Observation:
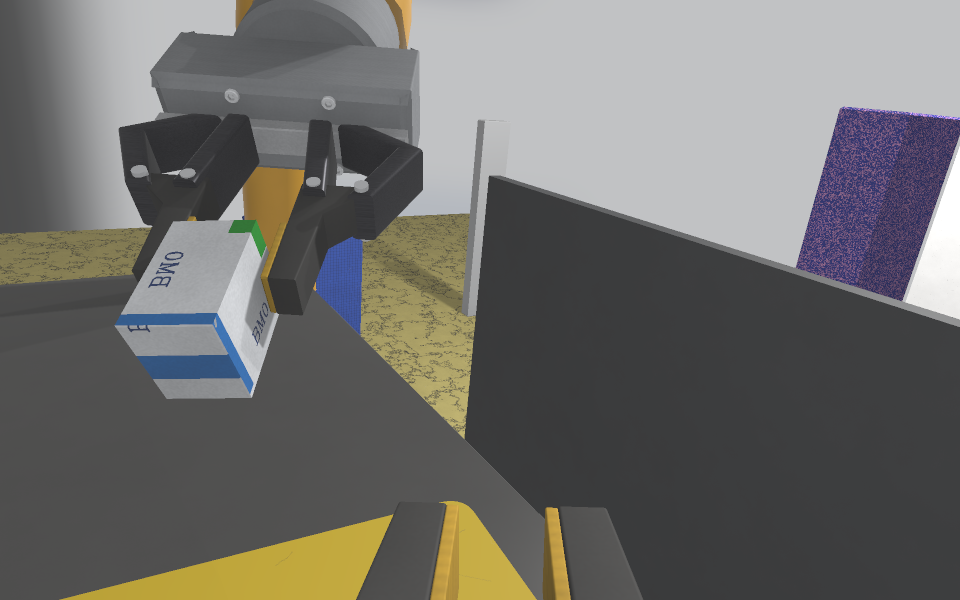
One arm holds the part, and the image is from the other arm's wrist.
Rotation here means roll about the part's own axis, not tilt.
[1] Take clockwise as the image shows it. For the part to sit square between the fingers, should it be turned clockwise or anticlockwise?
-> clockwise
